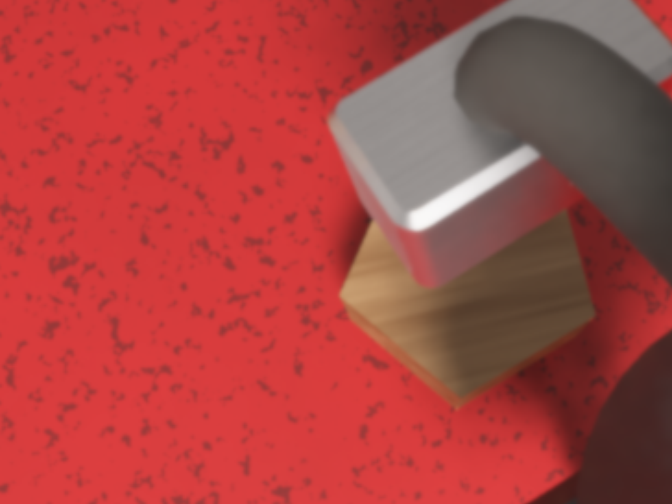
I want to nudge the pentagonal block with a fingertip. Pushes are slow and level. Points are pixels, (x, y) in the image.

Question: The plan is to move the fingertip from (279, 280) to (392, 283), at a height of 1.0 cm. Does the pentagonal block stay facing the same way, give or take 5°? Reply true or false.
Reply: true
